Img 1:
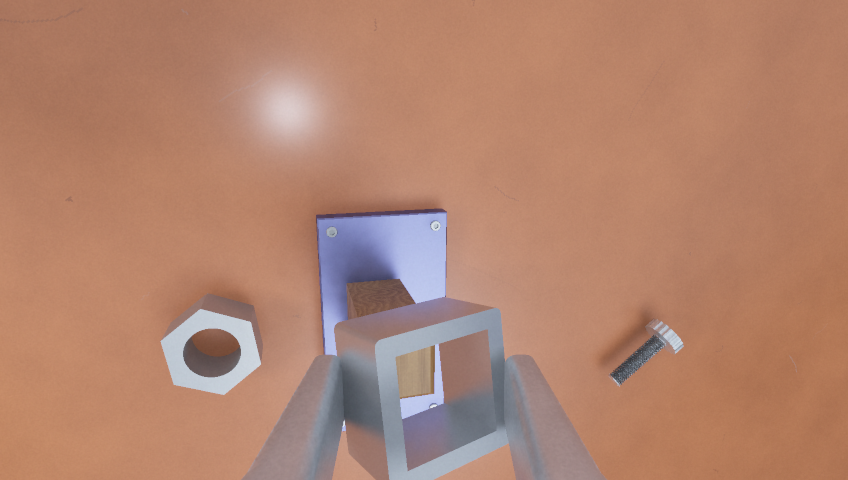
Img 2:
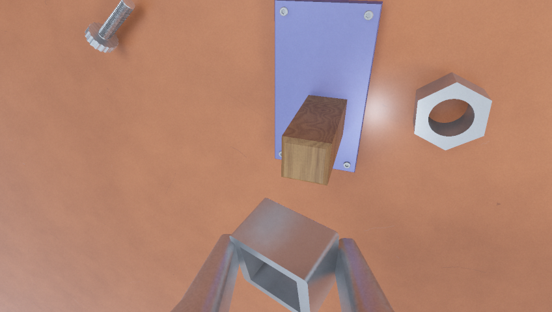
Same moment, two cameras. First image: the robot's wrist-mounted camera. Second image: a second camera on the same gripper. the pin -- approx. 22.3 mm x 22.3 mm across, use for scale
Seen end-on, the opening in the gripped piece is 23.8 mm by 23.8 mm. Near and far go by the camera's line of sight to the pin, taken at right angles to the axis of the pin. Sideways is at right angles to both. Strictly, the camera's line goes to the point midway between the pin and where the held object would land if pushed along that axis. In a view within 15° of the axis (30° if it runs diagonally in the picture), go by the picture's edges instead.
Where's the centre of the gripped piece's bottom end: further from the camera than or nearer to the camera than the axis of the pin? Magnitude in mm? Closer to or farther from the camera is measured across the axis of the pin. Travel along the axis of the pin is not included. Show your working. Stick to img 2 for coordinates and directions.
Img 2: leading end at [301, 238], pin at [303, 163]
Img 1: leading end at [400, 371], pin at [402, 371]
Let g be the gap along the axis, d the offset away from img 2's camera, and s the offset to the right in img 2
s ≈ 10.5 mm
In img 2 it looks 27.5 mm out along the axis: 0.57 g + 0.82 d - 0.05 s = 27.5
In img 1 it looks 0.0 mm out along the axis: 0.54 g - 0.7 d - 0.47 s = 0.0
Solving: g = 28.1 mm, d = 14.6 mm
So: further, 14.6 mm
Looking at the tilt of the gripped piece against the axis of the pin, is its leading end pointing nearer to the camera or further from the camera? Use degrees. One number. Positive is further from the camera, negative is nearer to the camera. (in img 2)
-16
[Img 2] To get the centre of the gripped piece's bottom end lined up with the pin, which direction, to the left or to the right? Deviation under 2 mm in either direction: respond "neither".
left
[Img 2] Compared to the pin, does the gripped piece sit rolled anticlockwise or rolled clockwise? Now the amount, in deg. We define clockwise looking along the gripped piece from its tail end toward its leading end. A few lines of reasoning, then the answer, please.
Across its leading end, its midline runs from [269, 221] to [338, 258]
Matched to the pin, that would run from [269, 220] to [338, 258]
So it's rolled about 1° anticlockwise
So: anticlockwise, 1°
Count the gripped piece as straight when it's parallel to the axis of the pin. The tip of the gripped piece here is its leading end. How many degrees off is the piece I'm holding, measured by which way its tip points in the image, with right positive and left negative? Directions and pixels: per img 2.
15°
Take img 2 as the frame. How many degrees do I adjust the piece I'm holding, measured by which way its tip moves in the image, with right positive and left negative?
-15°
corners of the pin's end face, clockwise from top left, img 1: [373, 348], [430, 341], [430, 392], [374, 401]
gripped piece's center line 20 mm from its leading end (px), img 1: [447, 395]
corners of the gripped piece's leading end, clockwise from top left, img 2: [264, 195], [339, 232], [337, 279], [273, 243]
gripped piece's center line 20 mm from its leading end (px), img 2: [271, 279]
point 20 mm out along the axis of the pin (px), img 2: [292, 189]
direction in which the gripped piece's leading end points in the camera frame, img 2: [0.58, -0.58, 0.57]
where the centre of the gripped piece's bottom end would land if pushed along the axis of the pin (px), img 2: [316, 195]
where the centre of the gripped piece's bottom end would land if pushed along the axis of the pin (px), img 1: [380, 325]
